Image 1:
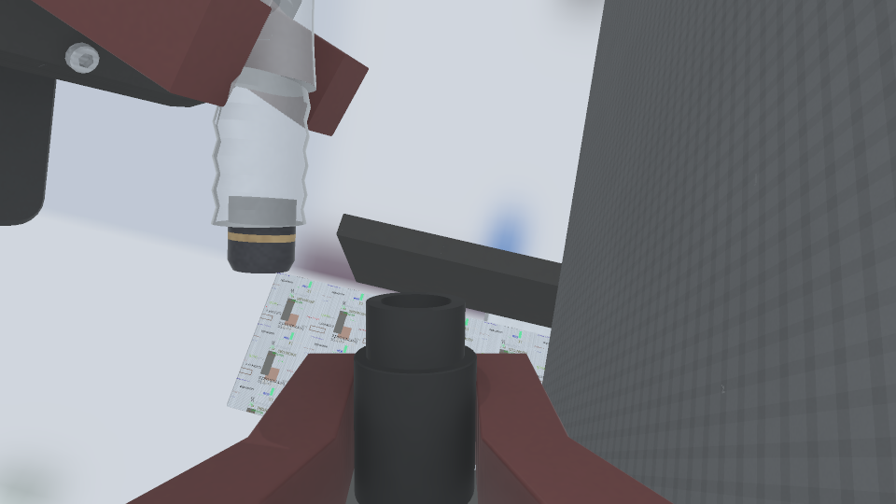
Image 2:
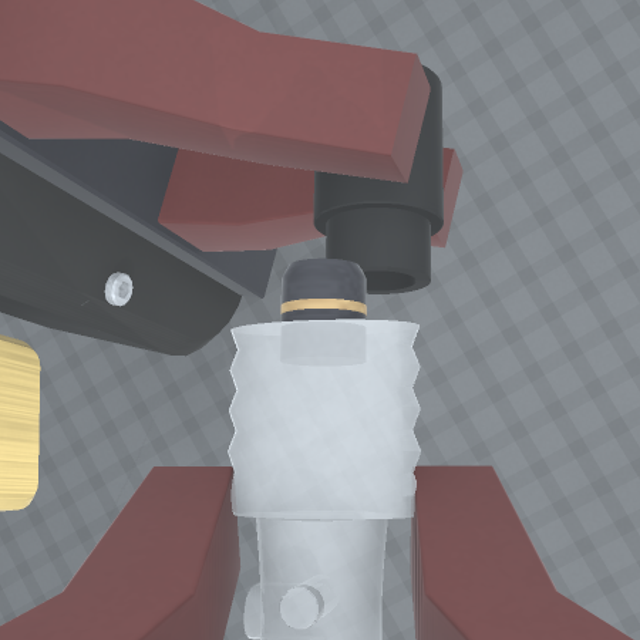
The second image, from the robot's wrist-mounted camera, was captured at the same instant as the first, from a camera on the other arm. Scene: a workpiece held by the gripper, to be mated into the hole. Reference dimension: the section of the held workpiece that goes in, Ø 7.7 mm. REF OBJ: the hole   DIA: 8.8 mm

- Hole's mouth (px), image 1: (416, 300)
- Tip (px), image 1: (261, 269)
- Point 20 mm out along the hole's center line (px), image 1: (417, 134)
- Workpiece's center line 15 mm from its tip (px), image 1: (264, 144)
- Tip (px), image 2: (324, 267)
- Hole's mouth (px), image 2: (378, 281)
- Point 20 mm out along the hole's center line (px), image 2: (377, 458)
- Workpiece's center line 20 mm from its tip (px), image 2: (322, 491)
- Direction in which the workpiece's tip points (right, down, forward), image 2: [0.00, -0.99, 0.16]
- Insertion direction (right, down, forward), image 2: [0.01, -0.98, 0.21]
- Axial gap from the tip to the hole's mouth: 3.6 mm
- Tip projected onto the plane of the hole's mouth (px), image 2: (325, 229)
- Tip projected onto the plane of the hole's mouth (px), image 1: (262, 298)
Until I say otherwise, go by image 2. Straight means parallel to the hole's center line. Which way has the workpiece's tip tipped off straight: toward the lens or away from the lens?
Toward the lens, by 3°.
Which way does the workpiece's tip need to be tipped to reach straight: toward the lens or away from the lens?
Away from the lens, by 3°.
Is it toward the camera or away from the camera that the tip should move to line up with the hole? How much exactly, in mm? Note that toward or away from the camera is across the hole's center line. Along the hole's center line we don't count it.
18.0 mm away
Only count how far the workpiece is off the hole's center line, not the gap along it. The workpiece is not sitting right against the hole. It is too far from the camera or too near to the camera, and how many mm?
Too near to the camera, by 18.0 mm.
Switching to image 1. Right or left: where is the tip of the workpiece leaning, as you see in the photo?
left
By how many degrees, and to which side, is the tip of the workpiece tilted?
3° to the left
